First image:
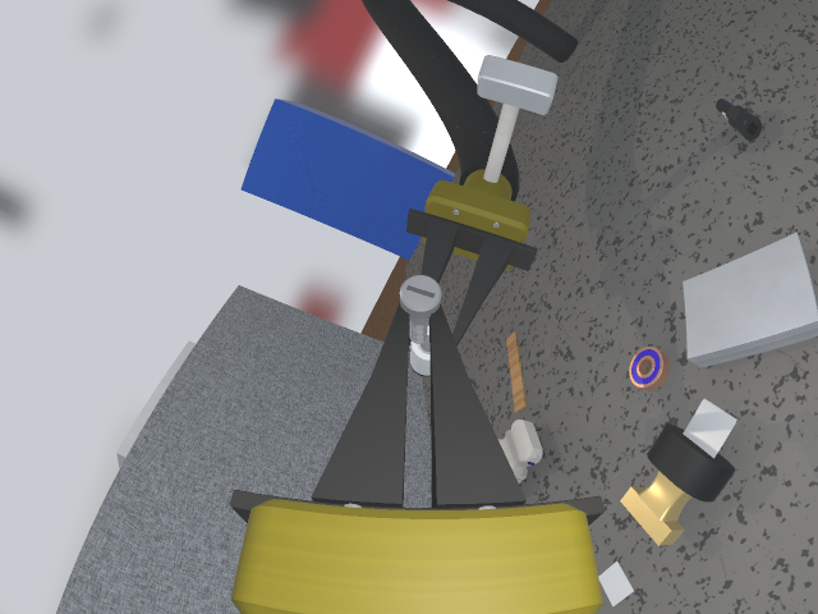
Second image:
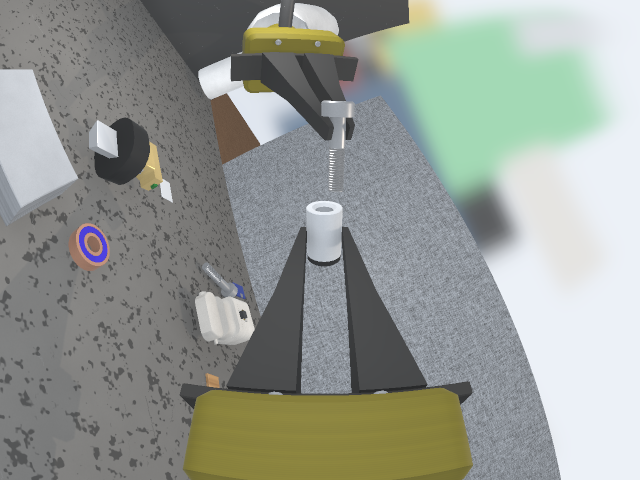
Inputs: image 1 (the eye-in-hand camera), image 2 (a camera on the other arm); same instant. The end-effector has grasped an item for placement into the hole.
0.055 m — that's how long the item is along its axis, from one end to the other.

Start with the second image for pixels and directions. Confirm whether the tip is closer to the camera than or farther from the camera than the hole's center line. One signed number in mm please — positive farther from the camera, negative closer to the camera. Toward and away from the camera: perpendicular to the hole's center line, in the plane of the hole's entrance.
+3.0

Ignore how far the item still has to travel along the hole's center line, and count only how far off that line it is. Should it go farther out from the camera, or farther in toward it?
Farther in toward the camera, 3.0 mm.

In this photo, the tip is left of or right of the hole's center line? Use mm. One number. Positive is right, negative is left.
+6.8
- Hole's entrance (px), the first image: (429, 342)
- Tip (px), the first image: (418, 336)
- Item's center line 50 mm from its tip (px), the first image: (420, 296)
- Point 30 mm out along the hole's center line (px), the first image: (433, 322)
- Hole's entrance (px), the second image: (324, 207)
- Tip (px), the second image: (335, 190)
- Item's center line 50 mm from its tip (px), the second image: (338, 108)
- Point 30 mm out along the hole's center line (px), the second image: (324, 160)
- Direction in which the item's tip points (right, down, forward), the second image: [-0.01, 0.88, 0.47]
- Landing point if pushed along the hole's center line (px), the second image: (335, 205)
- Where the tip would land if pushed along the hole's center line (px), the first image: (417, 342)

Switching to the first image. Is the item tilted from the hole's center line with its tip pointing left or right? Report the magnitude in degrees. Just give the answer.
Right, 0.9°
